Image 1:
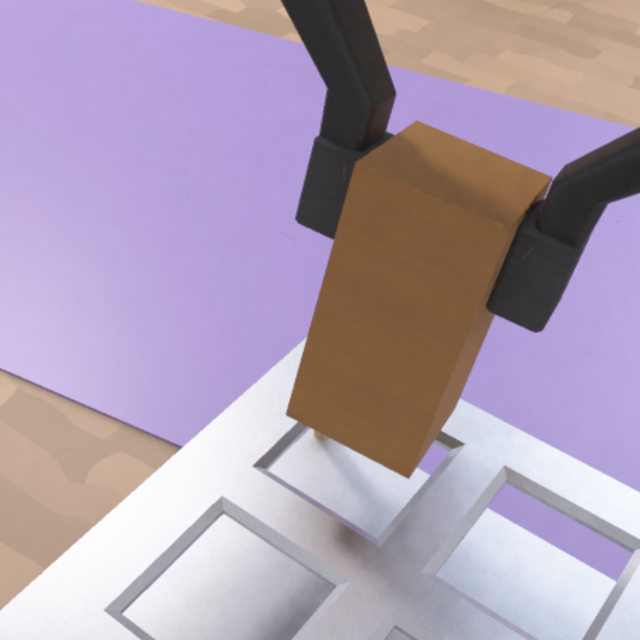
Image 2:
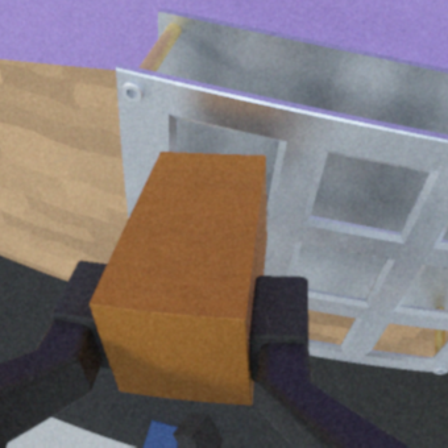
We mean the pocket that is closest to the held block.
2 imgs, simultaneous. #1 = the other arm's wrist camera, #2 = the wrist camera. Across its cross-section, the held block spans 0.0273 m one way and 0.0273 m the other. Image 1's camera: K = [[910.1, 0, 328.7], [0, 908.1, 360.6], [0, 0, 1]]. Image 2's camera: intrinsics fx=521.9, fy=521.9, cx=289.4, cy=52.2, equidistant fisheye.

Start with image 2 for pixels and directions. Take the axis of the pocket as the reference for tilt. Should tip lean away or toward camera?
toward
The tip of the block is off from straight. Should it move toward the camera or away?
toward
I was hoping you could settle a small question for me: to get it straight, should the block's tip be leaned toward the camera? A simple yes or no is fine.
Yes
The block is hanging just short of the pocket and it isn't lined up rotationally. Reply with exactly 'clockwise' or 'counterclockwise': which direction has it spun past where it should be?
counterclockwise
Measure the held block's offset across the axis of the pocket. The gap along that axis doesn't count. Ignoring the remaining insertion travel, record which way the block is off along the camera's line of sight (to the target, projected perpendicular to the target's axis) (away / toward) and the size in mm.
Toward, 2.5 mm
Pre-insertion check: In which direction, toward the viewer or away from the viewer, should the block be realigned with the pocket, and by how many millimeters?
Away from the viewer, 2.5 mm
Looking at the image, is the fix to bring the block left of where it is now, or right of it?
The fix is to bring it left.
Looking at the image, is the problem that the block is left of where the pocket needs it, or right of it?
It's right of it.
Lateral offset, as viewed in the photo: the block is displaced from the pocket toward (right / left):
Right
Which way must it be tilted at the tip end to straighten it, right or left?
right
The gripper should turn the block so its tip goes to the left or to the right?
So the tip goes to the right.
